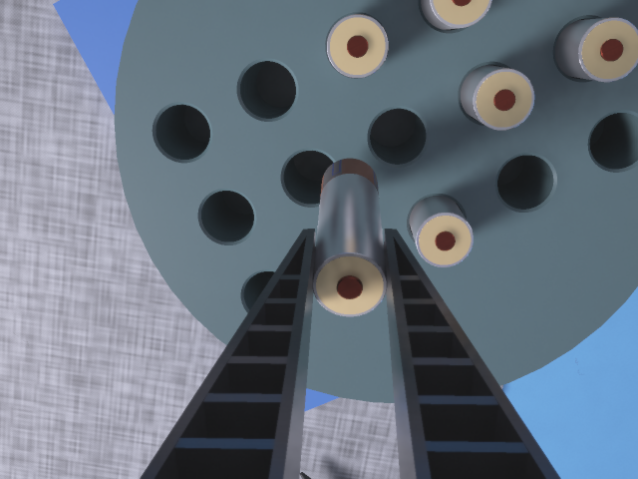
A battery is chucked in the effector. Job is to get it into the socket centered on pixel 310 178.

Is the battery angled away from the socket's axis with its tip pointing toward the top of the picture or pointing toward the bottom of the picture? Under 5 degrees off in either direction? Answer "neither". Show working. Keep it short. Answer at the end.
Tip at (349, 184)
50 mm back along its center line: (349, 256)
If it were straight, that would be at (348, 223)
The difference has a component of 34.6 px toward the bottom of the picture
At about 3.68 px/mm, that's 34.6 / 3.68 = 9.4 mm
Its rear end leans asin(9.4 / 50) = 11° that way, so its tip points toward the top of the picture
=> up

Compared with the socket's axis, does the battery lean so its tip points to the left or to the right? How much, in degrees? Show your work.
Tip at (349, 184)
50 mm back along its center line: (349, 256)
If it were straight, that would be at (348, 223)
The difference has a component of 1.4 px to the right
At about 3.84 px/mm, that's 1.4 / 3.84 = 0.4 mm
Its rear end leans asin(0.4 / 50) = 0° that way
=> 0 degrees

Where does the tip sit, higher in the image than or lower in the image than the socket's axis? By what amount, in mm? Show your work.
Tip at (349, 184), socket at (310, 178)
Gap along the axis ≈ 12.2 mm
Pushed straight in, it lands at (349, 176)
Its miss has a component of 1.6 px toward the top of the picture
Scale that way ≈ 2.85 px/mm
Offset = 1.6 / 2.85 = 0.6 mm
=> higher, 0.6 mm

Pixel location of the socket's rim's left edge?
(283, 177)

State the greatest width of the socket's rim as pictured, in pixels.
55 px

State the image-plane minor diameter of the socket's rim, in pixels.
53 px

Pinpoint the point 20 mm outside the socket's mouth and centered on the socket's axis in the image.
(307, 190)

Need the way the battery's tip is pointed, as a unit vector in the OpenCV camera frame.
[0.04, -0.45, 0.89]

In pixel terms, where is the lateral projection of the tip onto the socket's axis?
(308, 185)
